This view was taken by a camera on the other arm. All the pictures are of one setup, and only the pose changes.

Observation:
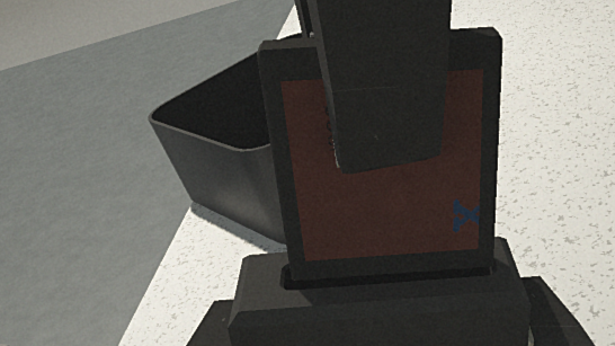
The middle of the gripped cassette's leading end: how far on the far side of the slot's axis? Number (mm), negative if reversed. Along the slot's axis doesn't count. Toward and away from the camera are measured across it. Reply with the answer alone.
0.0
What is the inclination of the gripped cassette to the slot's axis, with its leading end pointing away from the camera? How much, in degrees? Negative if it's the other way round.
0
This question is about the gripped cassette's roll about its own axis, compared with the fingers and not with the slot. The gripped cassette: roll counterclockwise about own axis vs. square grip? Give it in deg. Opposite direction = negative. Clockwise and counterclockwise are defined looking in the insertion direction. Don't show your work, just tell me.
-11
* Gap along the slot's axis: 0.4 mm

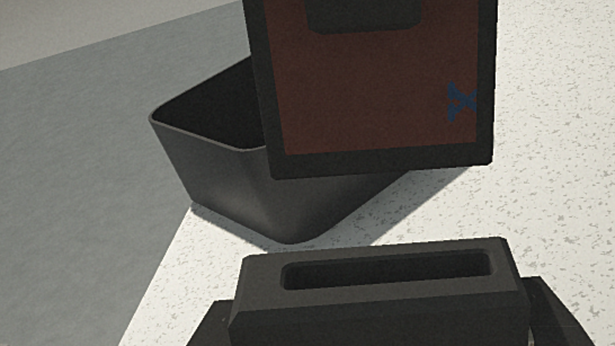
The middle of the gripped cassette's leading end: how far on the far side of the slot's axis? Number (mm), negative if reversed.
0.0
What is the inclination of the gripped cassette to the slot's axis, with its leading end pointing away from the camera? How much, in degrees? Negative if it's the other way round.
0
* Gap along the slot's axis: 22.2 mm

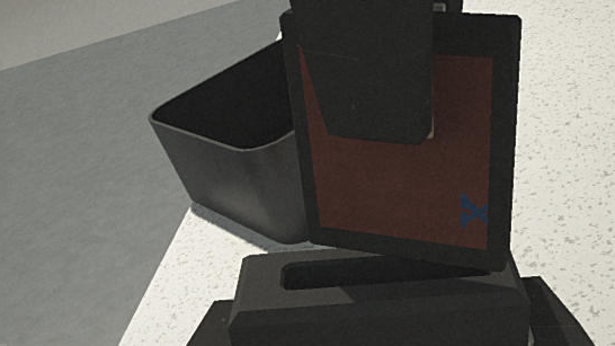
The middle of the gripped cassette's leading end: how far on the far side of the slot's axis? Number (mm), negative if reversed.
+0.1
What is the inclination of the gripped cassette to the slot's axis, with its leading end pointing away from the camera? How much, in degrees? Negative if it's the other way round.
0
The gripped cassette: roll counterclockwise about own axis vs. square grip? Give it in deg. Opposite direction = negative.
0
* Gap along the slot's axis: 3.9 mm

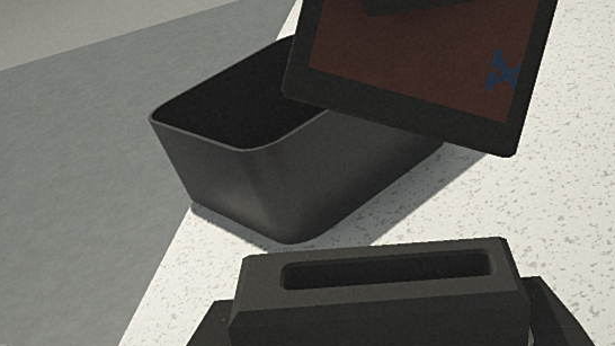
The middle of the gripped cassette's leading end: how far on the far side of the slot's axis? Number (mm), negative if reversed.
-6.3
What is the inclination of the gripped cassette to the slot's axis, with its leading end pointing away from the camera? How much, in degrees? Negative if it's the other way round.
-28
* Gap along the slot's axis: 32.1 mm

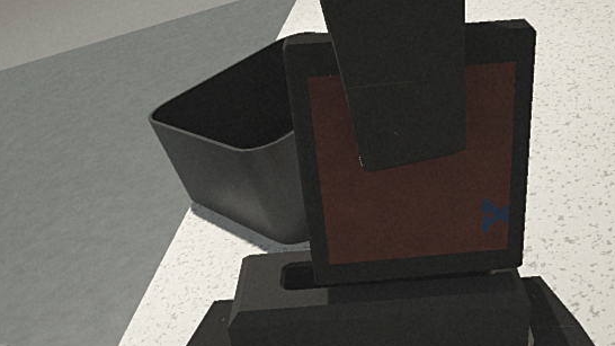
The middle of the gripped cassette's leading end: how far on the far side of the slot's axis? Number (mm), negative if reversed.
-3.6
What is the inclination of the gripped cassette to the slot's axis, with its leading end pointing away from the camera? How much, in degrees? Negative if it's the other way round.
0
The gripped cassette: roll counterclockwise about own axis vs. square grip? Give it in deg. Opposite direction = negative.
-5
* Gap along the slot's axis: 2.1 mm

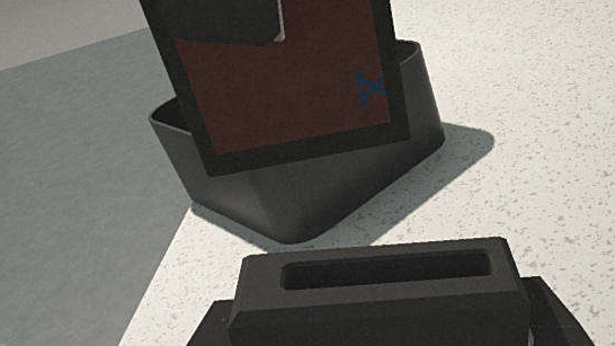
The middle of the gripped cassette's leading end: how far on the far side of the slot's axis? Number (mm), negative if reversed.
+11.2
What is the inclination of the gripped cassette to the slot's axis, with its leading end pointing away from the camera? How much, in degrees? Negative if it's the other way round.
+7
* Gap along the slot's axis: 21.1 mm

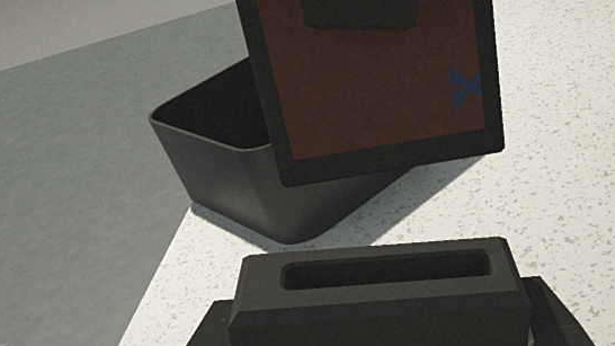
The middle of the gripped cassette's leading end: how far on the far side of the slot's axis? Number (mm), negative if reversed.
-2.0
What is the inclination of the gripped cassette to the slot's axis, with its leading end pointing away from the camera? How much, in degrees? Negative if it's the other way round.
-6
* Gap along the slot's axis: 23.3 mm

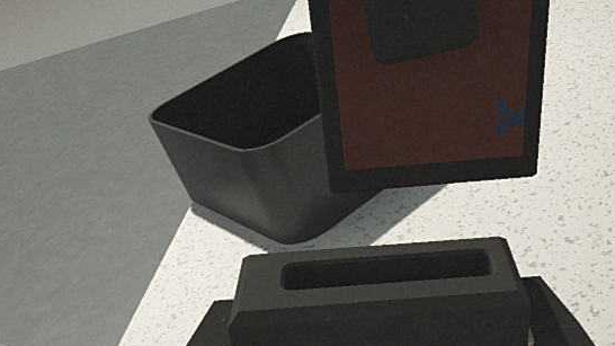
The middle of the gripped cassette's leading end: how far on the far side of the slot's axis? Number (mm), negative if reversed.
+5.9
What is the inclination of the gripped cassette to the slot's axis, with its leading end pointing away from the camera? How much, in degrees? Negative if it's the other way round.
+1
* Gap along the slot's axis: 16.3 mm
